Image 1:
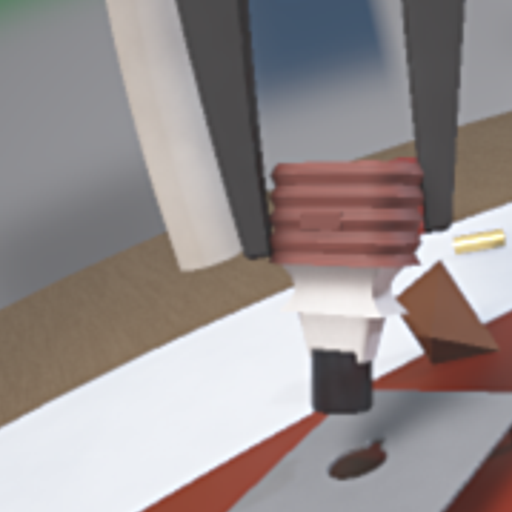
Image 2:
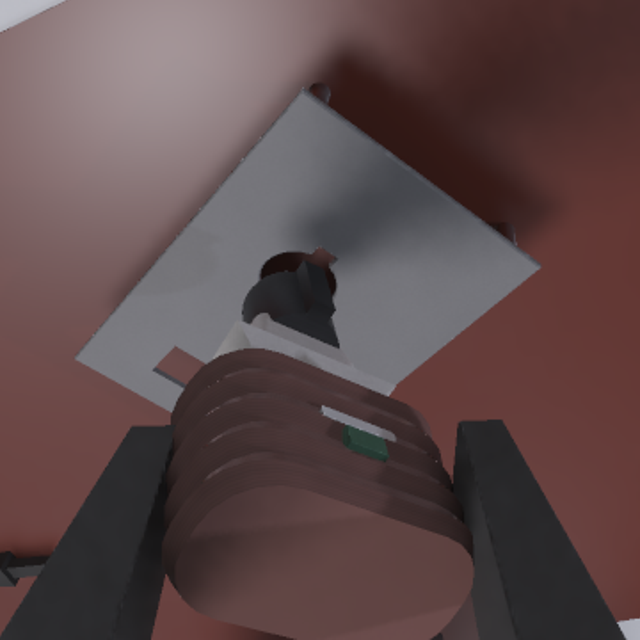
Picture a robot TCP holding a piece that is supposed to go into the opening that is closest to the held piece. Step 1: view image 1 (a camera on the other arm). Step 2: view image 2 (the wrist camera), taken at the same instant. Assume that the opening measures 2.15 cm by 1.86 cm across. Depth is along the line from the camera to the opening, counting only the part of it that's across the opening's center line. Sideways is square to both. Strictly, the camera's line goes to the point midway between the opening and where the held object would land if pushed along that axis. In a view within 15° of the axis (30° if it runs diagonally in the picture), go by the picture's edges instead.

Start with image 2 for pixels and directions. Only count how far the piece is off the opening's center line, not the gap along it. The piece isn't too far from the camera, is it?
No, it isn't.
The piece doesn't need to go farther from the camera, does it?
Yes, it does.
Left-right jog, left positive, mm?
-1 mm
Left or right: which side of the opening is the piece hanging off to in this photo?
left
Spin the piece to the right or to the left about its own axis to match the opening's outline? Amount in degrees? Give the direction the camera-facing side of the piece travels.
Right, 5.0°
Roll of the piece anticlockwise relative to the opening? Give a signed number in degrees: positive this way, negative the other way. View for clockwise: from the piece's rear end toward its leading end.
5.0
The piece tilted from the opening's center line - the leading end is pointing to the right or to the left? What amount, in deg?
Left, 13.6°
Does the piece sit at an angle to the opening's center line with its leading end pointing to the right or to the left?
Left
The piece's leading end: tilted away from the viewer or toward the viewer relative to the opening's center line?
Away
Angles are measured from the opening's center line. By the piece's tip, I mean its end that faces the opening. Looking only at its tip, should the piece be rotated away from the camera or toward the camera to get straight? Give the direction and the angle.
Toward the camera, 15.5°
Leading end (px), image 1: (341, 408)
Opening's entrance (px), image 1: (357, 461)
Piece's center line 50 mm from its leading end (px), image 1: (344, 235)
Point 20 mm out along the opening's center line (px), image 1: (336, 402)
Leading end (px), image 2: (284, 307)
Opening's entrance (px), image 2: (297, 283)
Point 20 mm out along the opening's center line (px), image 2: (280, 343)
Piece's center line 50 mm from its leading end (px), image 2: (314, 469)
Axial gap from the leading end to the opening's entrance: 15 mm
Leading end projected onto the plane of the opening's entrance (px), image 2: (297, 263)
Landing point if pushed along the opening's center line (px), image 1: (356, 451)
